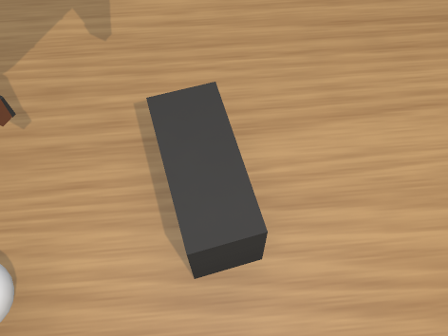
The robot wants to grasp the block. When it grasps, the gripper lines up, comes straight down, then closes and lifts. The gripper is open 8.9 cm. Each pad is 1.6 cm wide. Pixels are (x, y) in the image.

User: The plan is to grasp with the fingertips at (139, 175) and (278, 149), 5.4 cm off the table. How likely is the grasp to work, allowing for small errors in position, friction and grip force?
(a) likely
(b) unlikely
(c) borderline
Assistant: c
